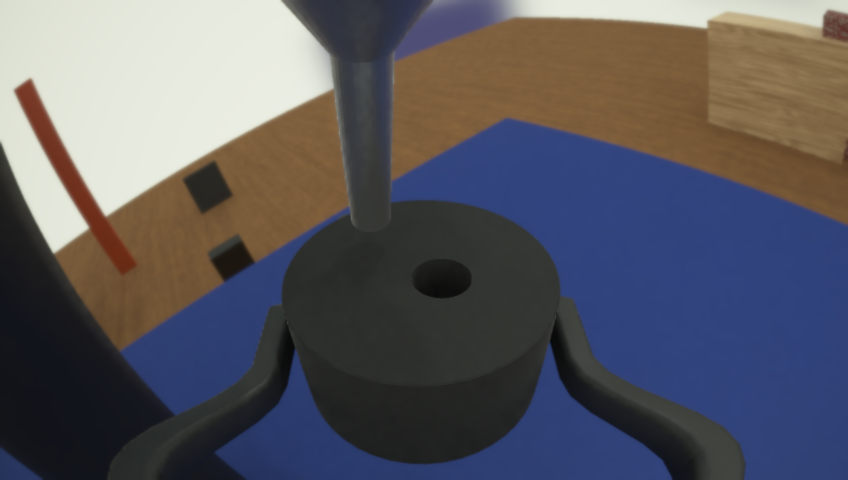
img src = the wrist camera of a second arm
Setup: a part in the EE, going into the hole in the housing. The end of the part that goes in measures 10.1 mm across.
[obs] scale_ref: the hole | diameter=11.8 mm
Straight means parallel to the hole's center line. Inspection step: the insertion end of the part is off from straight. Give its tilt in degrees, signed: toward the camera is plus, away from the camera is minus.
-11°
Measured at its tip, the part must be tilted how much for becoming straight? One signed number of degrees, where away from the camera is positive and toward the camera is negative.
-11°
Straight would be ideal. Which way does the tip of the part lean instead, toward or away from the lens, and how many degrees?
Away from the lens, 11°
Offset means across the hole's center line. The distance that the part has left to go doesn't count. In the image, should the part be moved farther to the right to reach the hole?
Yes
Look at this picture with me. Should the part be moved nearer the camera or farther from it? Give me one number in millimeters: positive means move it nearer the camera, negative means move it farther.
+11.3 mm
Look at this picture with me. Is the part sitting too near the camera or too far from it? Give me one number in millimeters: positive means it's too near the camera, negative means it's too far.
-11.3 mm
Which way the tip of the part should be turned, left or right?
It should be turned to the right.
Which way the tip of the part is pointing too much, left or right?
It points too much to the left.
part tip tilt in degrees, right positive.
-2
